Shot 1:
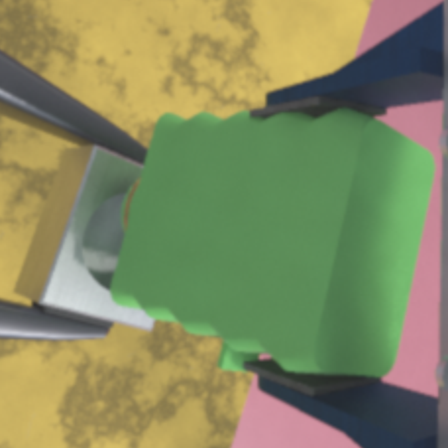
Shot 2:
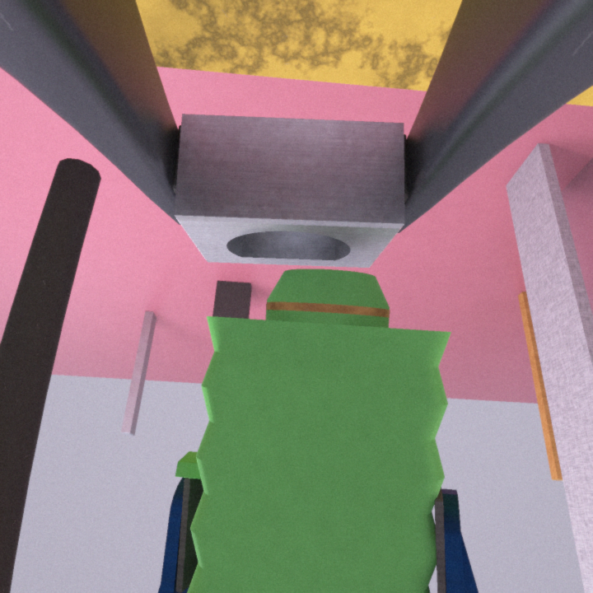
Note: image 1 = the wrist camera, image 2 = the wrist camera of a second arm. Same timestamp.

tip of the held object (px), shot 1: [153, 212]
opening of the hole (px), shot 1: [130, 243]
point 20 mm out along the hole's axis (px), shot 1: [166, 249]
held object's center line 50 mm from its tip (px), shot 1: [281, 234]
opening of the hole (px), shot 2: [288, 250]
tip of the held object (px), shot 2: [329, 274]
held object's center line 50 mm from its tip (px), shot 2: [316, 493]
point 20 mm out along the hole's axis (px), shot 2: [285, 336]
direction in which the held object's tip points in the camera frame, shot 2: [0.06, -1.00, 0.06]
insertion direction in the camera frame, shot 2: [0.03, -0.99, 0.17]
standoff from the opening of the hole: 5.3 mm
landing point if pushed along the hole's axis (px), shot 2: [329, 252]
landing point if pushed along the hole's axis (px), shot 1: [144, 212]
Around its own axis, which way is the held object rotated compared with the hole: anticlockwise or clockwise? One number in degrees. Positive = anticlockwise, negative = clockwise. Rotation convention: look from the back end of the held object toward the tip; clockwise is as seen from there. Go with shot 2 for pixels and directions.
+4
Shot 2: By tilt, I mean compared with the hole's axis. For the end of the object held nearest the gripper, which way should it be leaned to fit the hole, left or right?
right
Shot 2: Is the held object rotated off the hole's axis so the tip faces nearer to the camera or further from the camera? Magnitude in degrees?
nearer, 6°
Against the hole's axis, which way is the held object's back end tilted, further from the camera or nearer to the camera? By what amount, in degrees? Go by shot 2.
further, 6°
